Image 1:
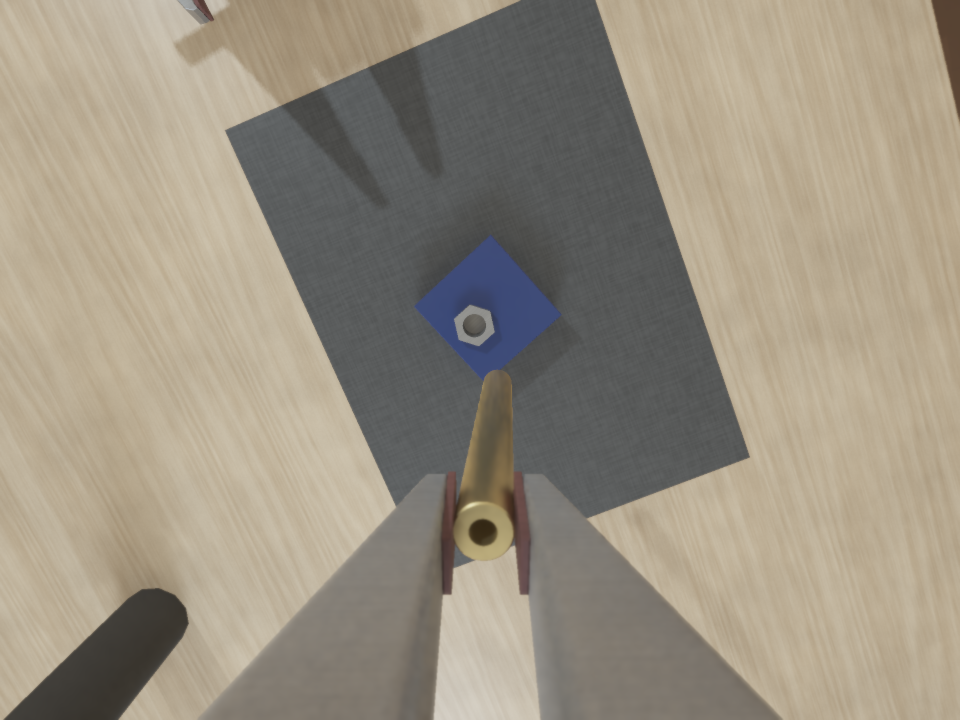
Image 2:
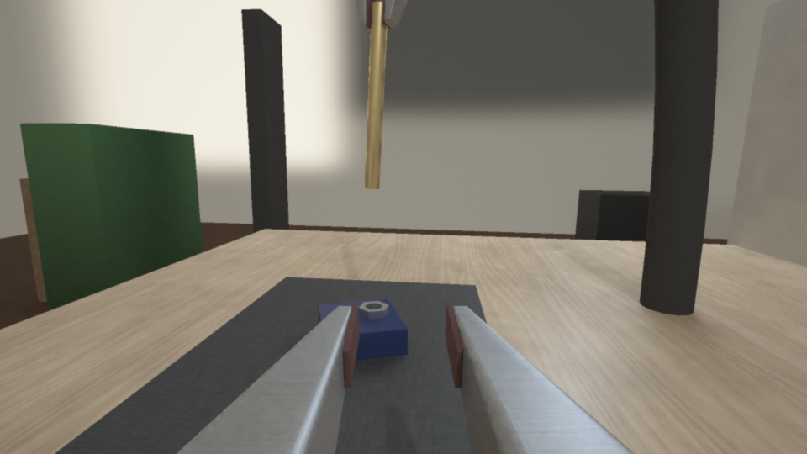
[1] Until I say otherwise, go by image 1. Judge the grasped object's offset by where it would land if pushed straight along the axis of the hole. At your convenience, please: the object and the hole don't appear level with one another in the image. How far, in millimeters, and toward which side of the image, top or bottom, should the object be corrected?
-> Toward the top, 13.8 mm
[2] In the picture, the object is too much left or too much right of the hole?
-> Too much right
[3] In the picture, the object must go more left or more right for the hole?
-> More left
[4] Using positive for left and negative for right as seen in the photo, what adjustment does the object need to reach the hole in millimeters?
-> +10.1 mm
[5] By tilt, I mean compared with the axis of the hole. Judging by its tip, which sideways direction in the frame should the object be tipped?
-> Left
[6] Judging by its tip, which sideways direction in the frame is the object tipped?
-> Right
